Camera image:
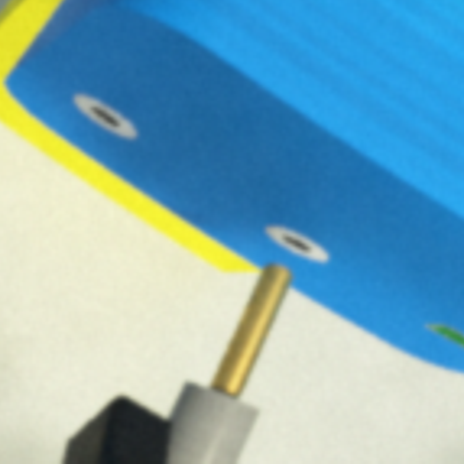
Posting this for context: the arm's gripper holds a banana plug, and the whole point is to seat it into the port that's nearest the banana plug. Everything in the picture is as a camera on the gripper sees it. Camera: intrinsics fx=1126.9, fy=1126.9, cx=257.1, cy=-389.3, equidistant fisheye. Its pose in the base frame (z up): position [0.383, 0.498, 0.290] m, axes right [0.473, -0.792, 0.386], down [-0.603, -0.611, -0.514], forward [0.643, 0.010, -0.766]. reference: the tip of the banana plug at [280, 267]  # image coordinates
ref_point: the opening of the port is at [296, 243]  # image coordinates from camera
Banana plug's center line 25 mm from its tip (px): [199, 445]
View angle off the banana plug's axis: 79.8°
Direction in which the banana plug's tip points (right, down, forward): [0.38, -0.67, 0.64]
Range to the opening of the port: 15.0 cm
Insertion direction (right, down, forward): [0.47, -0.60, 0.64]
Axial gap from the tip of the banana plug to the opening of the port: 4.4 mm
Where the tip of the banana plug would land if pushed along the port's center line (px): [297, 238]

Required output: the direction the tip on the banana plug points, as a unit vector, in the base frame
[0.99, 0.11, 0.00]

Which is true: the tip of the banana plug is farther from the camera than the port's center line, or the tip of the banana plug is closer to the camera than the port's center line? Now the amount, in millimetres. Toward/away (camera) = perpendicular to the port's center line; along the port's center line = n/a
Closer, 2.7 mm

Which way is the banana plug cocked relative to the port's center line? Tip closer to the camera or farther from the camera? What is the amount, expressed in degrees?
Closer, 2.1°
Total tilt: 6.3°
